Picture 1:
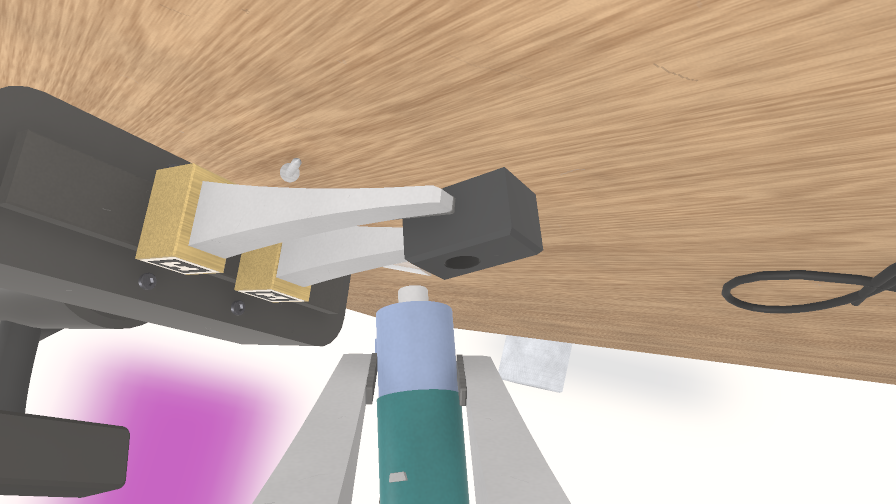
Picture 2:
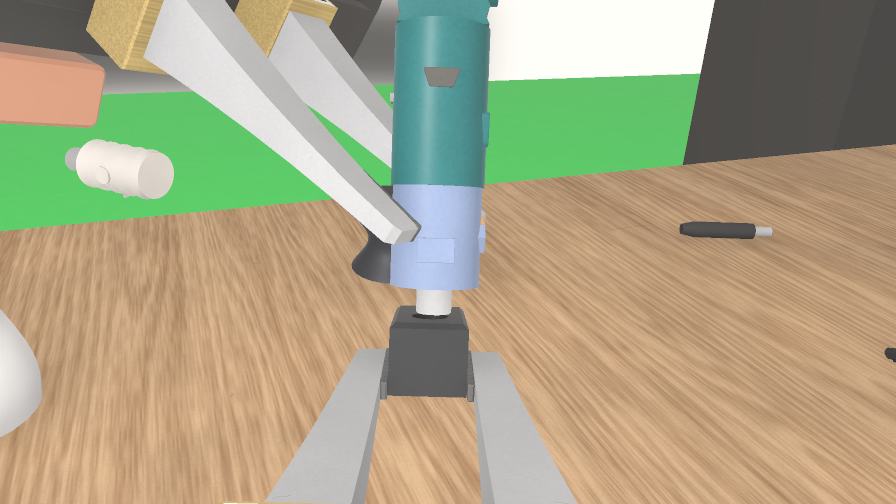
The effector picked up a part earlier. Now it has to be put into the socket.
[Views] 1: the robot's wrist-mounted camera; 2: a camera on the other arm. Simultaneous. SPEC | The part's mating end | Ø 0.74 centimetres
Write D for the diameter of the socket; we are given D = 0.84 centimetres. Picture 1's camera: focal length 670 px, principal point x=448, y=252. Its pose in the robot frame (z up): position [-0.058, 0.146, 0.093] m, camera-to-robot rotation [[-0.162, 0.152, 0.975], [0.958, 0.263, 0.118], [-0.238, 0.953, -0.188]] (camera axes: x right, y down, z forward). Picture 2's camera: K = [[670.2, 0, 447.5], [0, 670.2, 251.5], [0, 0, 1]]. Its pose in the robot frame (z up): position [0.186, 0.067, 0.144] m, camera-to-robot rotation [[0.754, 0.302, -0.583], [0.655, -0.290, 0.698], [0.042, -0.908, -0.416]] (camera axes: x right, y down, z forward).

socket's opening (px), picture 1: x=462, y=262
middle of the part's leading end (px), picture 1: x=412, y=290
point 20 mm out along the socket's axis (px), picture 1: x=469, y=344
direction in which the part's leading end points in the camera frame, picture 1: [-0.07, -0.92, 0.38]
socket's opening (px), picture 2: x=430, y=316
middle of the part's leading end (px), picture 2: x=433, y=312
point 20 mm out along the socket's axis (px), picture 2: x=432, y=230
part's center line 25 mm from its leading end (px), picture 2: x=437, y=193
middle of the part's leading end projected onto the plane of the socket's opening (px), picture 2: x=433, y=327
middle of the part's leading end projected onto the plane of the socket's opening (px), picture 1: x=412, y=278
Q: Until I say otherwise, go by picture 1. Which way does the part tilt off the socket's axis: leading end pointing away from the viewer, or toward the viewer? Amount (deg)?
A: 0°
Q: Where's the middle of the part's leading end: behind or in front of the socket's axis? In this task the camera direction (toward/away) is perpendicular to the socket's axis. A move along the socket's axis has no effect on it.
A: behind
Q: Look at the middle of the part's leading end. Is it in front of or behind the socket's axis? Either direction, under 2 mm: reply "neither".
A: behind
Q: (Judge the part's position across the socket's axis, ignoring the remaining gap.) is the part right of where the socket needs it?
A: no
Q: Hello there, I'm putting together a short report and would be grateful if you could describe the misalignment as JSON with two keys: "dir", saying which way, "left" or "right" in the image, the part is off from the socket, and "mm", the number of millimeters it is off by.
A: {"dir": "left", "mm": 12.4}
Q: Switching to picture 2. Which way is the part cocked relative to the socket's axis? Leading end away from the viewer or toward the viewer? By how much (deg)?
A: 0°
